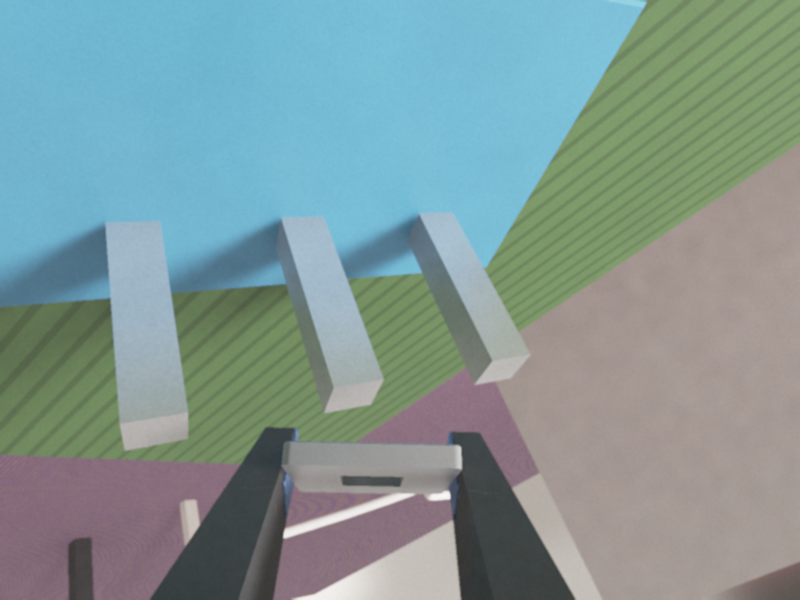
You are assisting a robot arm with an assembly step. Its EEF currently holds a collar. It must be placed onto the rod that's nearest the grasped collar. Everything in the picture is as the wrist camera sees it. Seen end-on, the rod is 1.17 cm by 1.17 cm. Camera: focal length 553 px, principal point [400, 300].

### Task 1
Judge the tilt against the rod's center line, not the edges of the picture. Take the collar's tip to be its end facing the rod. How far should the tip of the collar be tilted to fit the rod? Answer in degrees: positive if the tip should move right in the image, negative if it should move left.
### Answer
-20°
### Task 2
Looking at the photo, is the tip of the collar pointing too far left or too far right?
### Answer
It's pointing too far right.
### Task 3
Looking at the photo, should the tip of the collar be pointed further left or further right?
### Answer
It should be pointed further left.
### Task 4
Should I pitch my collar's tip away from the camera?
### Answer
Yes.
